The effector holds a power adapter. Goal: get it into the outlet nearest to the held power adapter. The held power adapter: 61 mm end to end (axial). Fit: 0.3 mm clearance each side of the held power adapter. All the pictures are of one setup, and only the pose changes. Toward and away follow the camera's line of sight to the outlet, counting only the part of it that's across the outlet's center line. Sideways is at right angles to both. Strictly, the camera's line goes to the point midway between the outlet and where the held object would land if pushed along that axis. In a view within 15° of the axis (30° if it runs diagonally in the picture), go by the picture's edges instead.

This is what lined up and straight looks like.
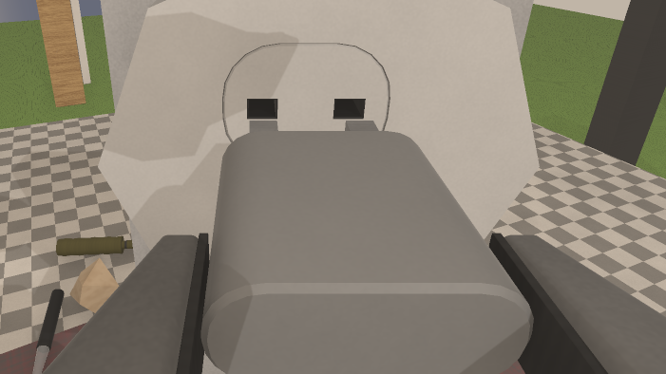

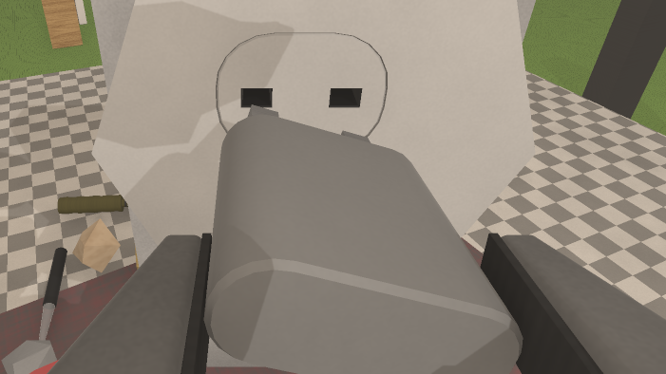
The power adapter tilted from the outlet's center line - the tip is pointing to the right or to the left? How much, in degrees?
left, 2°

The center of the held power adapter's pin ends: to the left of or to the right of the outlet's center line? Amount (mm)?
0 mm

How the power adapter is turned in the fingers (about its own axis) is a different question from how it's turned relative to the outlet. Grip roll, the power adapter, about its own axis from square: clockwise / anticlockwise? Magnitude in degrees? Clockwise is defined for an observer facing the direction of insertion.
clockwise, 17°

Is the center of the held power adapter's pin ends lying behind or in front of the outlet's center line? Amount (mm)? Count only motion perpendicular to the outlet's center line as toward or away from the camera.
behind, 2 mm

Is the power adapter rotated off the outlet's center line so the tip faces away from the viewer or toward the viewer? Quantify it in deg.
away, 7°

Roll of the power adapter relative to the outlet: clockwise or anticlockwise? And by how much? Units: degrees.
clockwise, 17°
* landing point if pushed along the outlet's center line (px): (303, 105)
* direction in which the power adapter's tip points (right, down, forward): [-0.01, -0.42, 0.91]

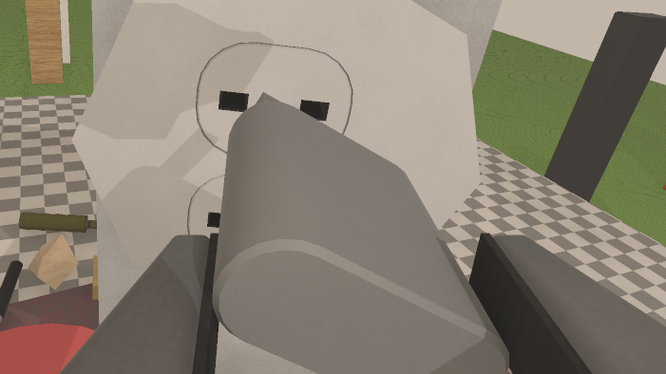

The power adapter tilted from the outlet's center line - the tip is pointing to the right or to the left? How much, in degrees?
0°

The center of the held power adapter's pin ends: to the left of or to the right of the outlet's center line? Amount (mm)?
right, 8 mm

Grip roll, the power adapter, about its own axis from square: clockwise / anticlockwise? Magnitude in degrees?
clockwise, 31°

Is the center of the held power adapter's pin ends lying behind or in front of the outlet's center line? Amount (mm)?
in front, 1 mm

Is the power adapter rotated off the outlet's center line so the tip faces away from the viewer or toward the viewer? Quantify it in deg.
0°

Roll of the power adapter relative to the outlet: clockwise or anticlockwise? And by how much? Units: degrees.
clockwise, 24°
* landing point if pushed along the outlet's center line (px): (302, 97)
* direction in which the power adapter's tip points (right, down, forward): [0.00, -0.43, 0.91]

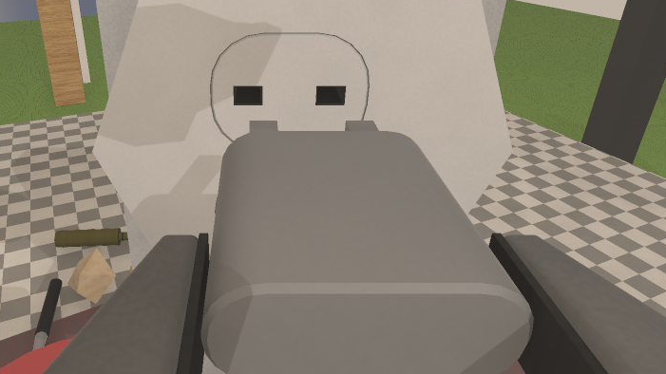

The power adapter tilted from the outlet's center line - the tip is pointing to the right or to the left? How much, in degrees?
0°

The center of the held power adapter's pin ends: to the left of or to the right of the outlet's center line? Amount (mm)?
right, 3 mm

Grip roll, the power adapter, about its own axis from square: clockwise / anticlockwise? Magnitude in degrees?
0°

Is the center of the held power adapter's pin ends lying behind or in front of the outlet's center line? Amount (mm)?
behind, 2 mm

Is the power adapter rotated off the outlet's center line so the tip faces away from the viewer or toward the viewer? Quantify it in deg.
0°

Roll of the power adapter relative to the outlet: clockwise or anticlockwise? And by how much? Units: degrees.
0°
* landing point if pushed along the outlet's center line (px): (302, 98)
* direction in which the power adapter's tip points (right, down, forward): [0.00, -0.43, 0.91]

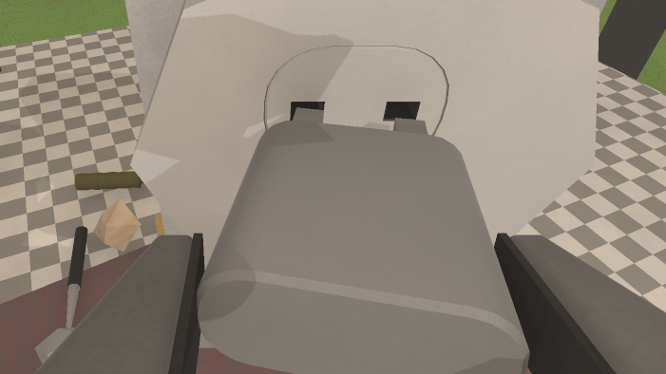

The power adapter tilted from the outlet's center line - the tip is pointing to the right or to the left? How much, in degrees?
right, 8°

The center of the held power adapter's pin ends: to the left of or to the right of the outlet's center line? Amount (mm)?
0 mm

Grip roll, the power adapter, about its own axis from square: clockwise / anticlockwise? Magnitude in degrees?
clockwise, 1°

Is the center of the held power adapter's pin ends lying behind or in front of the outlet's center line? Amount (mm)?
0 mm

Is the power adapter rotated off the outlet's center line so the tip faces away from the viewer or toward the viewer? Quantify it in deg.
away, 14°

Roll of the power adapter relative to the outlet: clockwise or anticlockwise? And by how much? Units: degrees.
0°
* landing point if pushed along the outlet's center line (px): (355, 111)
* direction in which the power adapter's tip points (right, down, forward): [0.21, -0.46, 0.87]

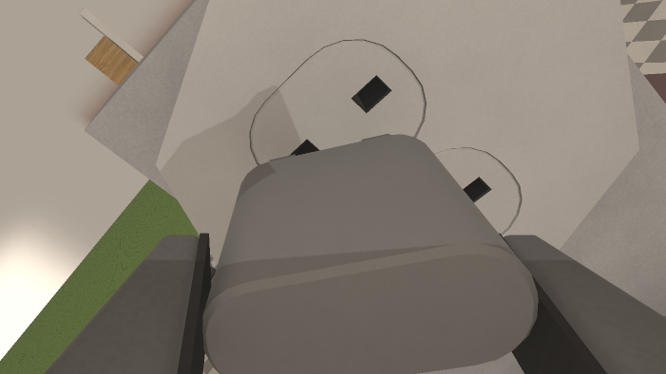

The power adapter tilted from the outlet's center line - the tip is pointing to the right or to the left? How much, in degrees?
right, 2°

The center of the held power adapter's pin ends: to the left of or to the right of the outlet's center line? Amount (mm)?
left, 4 mm

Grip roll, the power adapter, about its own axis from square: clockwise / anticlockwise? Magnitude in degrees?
anticlockwise, 15°

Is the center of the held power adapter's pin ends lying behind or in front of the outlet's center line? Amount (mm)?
behind, 4 mm

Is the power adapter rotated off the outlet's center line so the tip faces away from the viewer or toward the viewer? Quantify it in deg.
away, 9°

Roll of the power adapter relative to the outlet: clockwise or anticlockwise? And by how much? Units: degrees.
clockwise, 32°
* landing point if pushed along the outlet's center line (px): (327, 146)
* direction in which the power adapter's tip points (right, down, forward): [0.09, -0.29, 0.95]

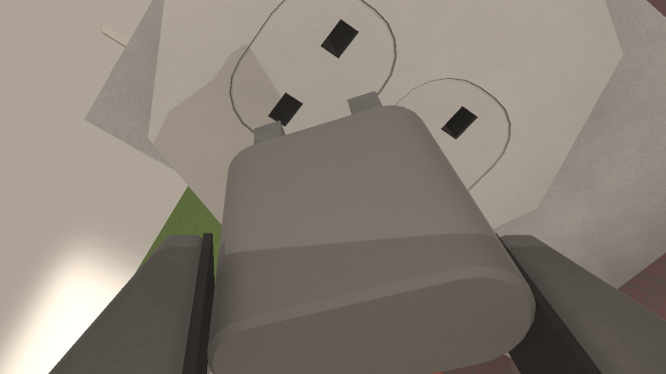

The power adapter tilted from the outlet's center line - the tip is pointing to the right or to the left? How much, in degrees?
right, 2°

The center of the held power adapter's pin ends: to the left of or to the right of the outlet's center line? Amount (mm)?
left, 2 mm

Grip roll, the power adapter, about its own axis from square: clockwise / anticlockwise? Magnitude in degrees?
anticlockwise, 20°

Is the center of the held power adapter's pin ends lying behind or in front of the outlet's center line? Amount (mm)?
behind, 5 mm

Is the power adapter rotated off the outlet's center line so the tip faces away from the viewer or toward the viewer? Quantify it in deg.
toward, 2°

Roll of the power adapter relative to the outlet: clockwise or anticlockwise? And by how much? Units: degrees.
clockwise, 36°
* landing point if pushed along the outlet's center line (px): (310, 97)
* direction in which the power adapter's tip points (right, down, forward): [0.02, -0.48, 0.88]

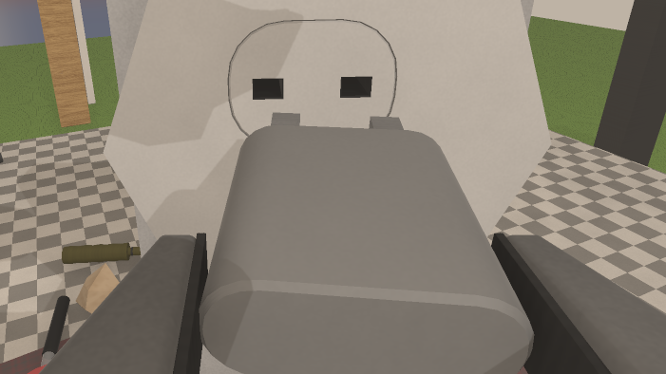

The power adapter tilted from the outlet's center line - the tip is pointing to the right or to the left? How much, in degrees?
right, 7°

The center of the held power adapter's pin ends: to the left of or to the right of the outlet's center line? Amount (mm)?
right, 2 mm

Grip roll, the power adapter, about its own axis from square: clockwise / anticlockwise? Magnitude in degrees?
0°

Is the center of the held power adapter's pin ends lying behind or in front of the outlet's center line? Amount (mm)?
behind, 5 mm

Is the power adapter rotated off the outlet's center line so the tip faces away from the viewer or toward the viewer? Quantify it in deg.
toward, 2°

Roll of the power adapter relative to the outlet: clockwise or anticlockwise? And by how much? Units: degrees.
clockwise, 1°
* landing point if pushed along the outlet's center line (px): (326, 103)
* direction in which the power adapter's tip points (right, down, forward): [0.10, -0.45, 0.89]
